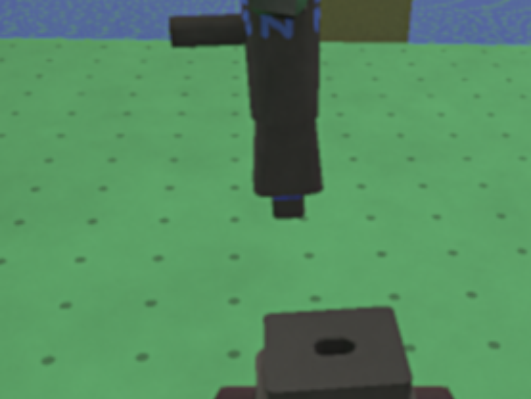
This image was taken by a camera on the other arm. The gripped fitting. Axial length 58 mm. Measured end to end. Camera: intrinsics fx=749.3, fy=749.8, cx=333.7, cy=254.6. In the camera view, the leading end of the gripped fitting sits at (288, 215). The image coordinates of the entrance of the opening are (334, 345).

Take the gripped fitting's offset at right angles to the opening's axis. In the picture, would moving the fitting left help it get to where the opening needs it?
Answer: No

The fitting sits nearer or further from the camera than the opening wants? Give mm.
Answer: Further, 20.2 mm.

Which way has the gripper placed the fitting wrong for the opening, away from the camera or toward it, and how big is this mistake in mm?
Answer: Away from the camera, 20.2 mm.

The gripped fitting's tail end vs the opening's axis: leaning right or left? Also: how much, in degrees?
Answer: 0 degrees

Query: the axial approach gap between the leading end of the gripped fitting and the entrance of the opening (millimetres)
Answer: 8.6 mm

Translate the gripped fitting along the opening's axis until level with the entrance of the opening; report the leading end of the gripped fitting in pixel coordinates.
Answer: (290, 263)

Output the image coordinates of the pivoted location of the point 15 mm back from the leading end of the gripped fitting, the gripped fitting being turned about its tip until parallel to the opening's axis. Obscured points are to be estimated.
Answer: (285, 121)
